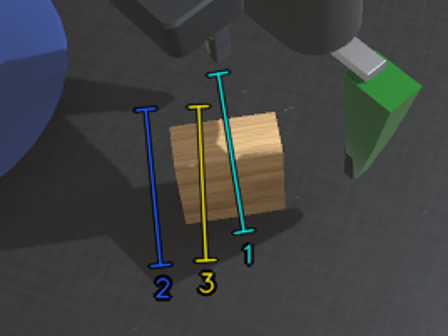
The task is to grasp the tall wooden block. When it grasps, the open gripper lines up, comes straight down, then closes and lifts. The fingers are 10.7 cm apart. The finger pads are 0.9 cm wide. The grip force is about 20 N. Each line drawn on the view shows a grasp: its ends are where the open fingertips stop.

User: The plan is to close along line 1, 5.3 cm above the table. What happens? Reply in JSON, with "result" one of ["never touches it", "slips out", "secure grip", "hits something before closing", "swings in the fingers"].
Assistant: {"result": "secure grip"}
